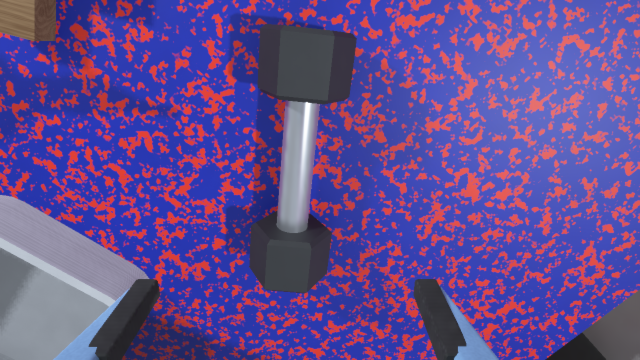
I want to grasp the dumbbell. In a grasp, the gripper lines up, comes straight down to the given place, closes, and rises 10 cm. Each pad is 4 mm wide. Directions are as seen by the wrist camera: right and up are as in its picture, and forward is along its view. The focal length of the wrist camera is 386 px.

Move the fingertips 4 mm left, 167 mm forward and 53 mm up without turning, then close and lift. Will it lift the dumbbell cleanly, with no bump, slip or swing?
Yes.
